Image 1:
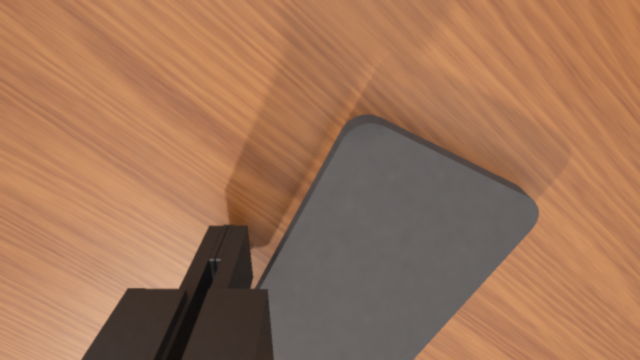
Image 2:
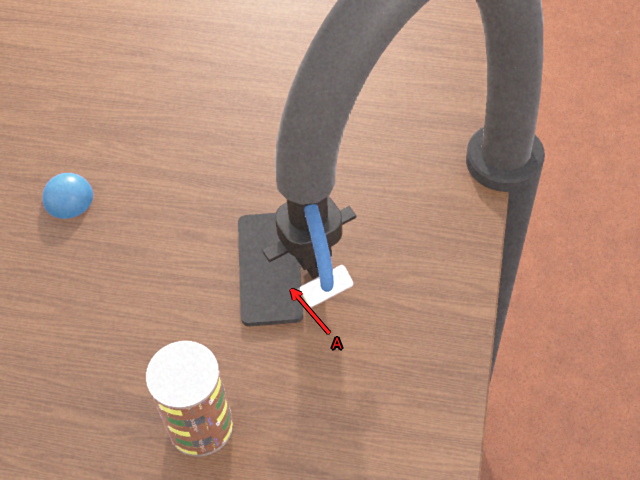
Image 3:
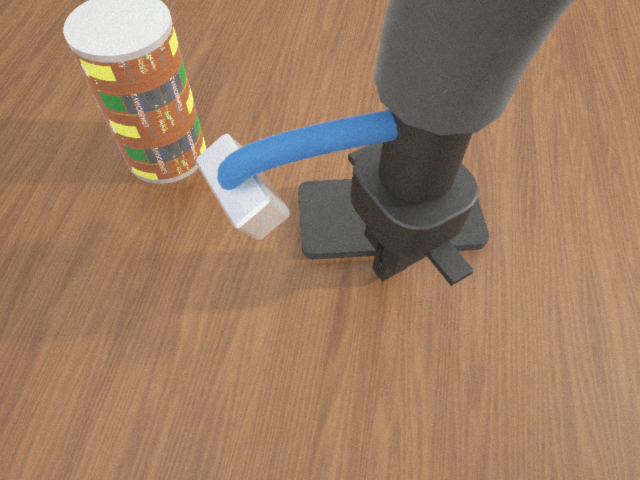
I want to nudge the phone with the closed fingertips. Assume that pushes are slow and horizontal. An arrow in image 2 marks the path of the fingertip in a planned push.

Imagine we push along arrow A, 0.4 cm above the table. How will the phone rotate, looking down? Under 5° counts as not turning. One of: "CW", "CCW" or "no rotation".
CW

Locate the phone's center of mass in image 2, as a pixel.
[269, 267]
